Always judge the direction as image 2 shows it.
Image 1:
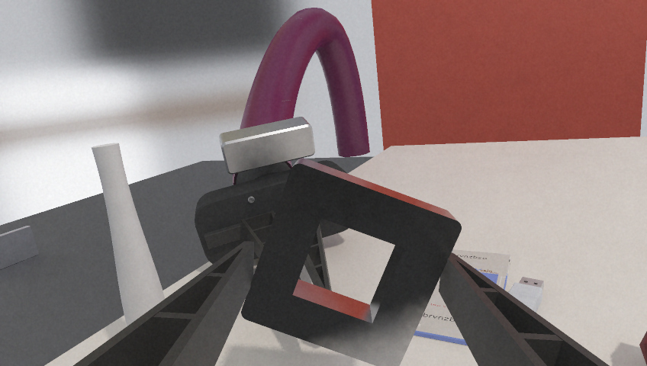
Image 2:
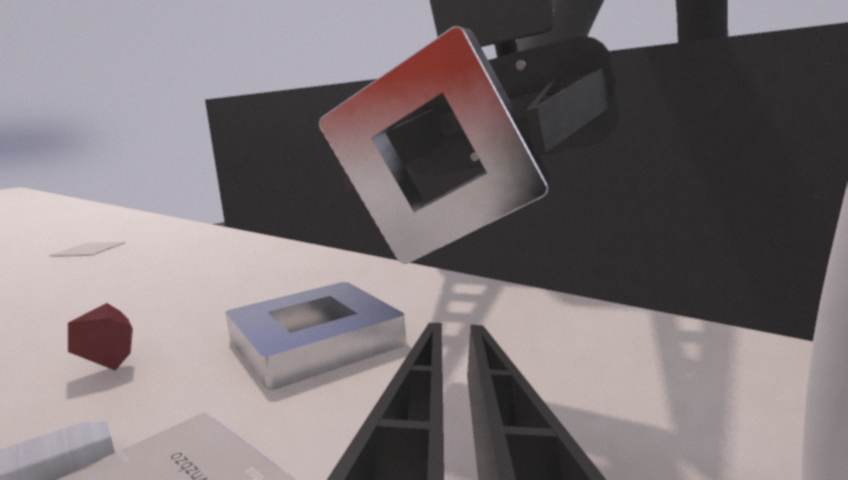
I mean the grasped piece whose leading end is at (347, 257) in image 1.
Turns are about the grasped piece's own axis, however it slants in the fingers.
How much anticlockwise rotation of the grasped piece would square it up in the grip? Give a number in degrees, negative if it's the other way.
-17
